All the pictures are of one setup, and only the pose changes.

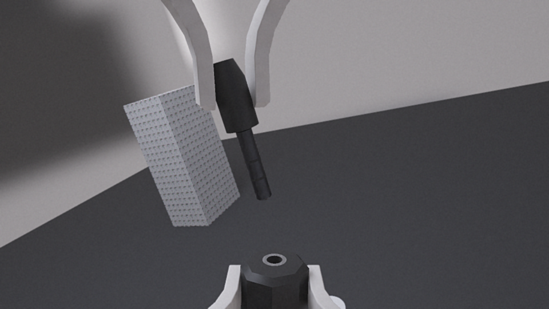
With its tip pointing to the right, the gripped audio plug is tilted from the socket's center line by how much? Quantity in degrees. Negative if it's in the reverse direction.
16.0
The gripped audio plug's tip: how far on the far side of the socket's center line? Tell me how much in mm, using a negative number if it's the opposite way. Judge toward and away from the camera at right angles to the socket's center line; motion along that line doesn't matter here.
-1.6
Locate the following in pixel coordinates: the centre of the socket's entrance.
(274, 259)
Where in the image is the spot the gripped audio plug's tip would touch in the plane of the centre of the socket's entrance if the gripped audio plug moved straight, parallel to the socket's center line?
(265, 261)

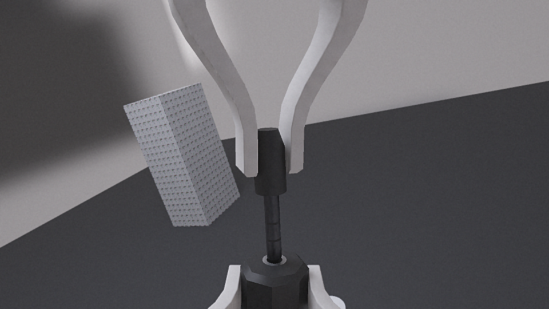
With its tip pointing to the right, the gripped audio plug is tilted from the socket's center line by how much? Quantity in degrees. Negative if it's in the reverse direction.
3.0
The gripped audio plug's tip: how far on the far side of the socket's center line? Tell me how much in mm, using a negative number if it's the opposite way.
-0.1
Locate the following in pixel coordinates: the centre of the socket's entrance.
(274, 259)
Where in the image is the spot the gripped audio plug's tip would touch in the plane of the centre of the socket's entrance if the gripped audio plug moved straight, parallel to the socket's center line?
(274, 259)

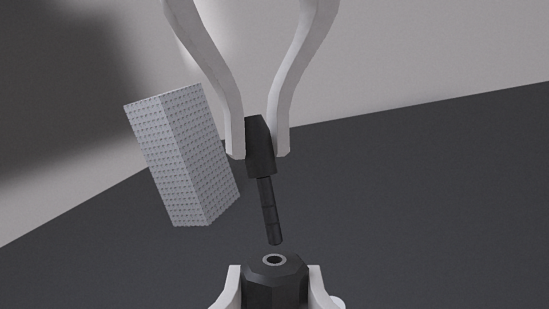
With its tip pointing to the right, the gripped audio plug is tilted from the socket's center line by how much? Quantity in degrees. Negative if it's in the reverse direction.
10.9
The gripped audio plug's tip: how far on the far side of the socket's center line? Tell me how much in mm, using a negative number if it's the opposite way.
2.3
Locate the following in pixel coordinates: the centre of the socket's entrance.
(274, 259)
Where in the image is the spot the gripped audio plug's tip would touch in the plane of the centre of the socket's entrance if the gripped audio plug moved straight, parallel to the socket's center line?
(276, 257)

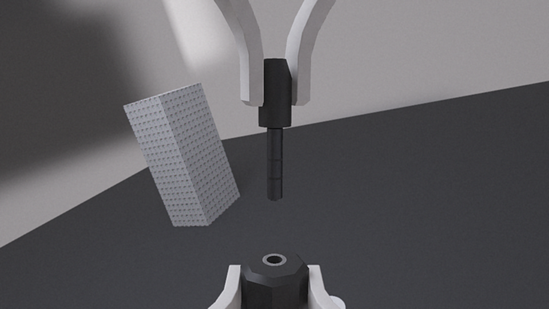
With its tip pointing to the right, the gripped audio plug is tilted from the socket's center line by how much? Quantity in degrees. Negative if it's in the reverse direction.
0.0
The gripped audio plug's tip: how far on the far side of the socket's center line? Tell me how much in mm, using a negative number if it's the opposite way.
0.0
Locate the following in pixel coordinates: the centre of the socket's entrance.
(274, 259)
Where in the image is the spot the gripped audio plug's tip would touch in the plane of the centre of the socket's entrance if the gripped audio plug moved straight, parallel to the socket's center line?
(274, 259)

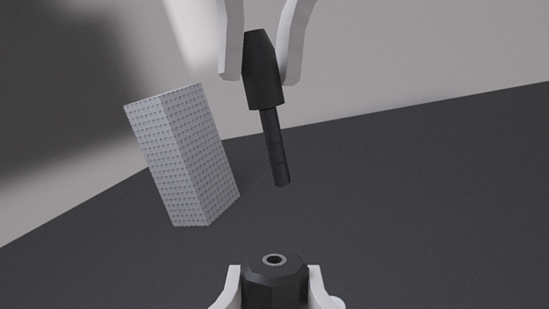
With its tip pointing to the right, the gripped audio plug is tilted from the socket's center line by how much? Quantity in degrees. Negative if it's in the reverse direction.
11.3
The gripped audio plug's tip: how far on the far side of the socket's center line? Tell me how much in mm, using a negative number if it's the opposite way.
-9.7
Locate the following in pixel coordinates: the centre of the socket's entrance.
(274, 259)
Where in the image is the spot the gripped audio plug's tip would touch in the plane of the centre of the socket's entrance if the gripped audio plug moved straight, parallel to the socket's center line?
(282, 272)

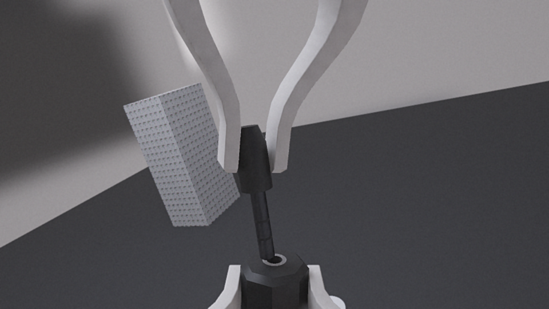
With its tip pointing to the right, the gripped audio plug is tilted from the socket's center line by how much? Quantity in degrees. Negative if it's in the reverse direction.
8.2
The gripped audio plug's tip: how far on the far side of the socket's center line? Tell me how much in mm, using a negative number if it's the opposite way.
-2.5
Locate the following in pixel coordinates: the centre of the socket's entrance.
(274, 259)
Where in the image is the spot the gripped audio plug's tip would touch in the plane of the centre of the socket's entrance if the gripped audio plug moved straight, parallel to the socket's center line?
(267, 262)

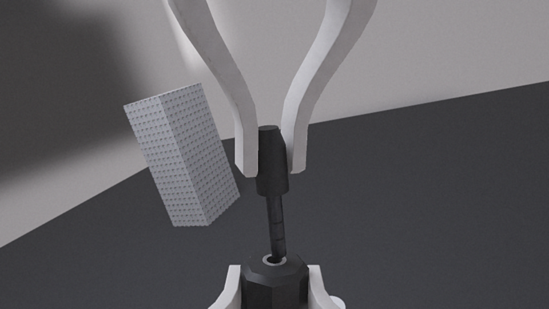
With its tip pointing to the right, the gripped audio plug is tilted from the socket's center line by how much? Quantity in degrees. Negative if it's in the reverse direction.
5.0
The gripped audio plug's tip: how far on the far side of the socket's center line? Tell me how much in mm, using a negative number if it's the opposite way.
-1.2
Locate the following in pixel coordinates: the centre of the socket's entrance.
(274, 259)
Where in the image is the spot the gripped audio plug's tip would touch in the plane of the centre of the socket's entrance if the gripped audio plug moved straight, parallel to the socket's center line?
(279, 261)

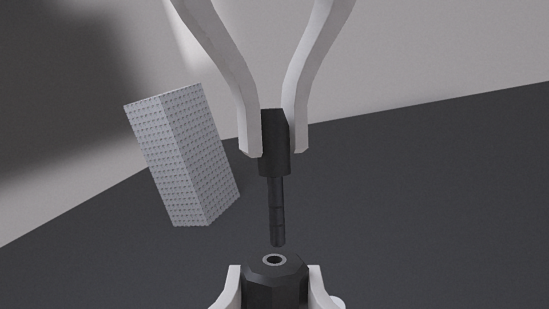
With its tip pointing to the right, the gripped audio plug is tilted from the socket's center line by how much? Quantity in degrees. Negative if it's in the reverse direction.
2.8
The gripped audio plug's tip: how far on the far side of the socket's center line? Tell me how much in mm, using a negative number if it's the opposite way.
-4.0
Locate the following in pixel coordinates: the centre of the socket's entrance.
(274, 259)
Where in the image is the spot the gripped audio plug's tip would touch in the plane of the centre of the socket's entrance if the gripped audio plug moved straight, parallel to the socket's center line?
(277, 264)
